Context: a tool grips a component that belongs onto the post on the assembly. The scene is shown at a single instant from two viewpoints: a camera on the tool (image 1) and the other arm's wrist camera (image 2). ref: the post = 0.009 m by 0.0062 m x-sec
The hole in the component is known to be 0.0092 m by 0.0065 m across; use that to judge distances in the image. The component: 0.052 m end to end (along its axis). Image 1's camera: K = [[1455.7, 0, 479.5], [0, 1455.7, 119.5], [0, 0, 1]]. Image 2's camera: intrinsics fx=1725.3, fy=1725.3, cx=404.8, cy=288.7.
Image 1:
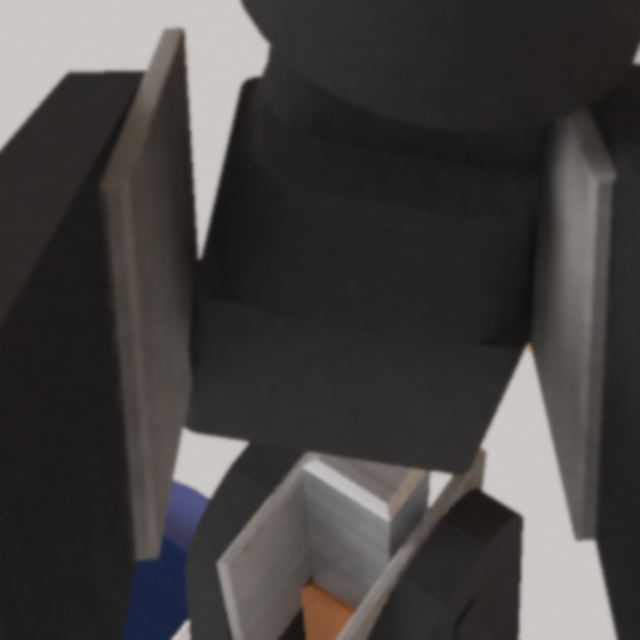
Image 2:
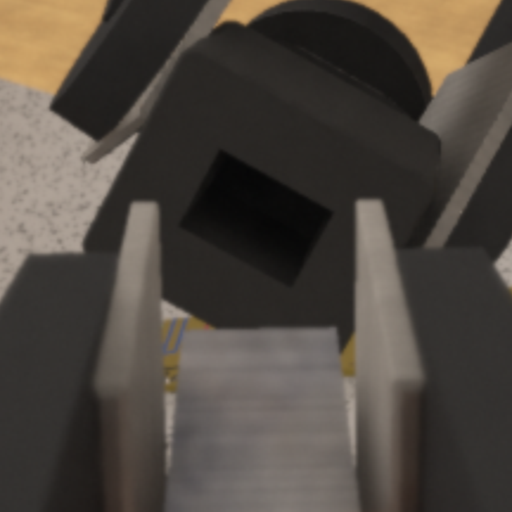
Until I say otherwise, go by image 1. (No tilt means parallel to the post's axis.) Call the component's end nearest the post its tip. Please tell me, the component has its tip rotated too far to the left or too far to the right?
Too far to the left.
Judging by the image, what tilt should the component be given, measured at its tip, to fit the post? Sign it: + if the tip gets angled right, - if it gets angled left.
9.0°
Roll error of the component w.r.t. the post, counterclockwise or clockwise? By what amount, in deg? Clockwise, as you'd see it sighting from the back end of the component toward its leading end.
Counterclockwise, 28.5 degrees
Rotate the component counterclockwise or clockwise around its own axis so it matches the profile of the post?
Clockwise
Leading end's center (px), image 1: [342, 345]
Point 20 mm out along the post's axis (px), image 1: [364, 336]
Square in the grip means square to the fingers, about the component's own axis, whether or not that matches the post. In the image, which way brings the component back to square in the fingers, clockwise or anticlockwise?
anticlockwise
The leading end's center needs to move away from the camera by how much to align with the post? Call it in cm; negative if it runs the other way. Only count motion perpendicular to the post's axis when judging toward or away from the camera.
0.19
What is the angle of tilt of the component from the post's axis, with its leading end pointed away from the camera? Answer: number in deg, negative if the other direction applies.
1.0
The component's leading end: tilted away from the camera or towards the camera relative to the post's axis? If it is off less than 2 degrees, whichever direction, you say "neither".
neither
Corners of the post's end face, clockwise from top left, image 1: [347, 420], [417, 462], [386, 503], [316, 459]
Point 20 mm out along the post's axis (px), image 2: [258, 262]
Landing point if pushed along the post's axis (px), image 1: [347, 483]
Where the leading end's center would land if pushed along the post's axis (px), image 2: [257, 332]
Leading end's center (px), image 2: [256, 219]
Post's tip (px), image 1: [366, 461]
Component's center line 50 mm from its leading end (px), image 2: [323, 105]
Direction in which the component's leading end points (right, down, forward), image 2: [-0.05, 0.26, -0.96]
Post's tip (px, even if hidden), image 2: [260, 372]
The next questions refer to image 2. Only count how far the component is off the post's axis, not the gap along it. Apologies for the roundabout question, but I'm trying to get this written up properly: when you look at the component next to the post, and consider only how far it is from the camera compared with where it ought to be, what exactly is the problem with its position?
It's too close to the camera
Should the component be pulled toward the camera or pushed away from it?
pushed
